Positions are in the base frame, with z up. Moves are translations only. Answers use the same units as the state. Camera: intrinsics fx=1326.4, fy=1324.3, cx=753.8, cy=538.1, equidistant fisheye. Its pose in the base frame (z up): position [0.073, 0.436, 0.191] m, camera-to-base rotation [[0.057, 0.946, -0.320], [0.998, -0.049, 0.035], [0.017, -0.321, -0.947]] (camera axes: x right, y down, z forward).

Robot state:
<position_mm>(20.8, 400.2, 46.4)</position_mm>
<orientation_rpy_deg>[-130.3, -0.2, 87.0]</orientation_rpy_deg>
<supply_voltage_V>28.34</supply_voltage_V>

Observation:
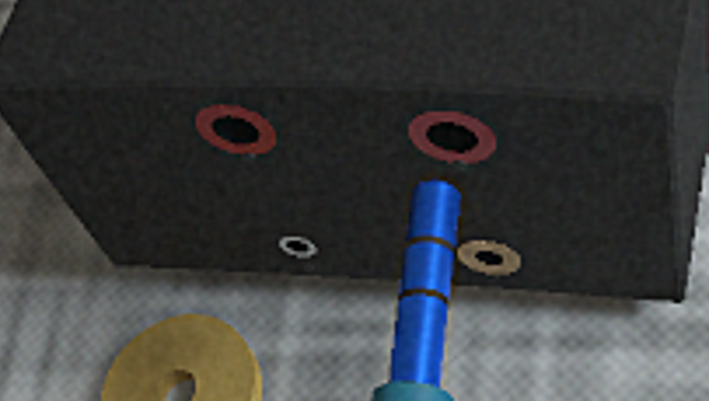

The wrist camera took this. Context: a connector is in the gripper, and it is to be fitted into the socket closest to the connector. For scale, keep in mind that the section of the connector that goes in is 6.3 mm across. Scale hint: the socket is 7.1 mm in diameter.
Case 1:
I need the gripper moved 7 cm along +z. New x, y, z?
(20.8, 400.2, 116.4)
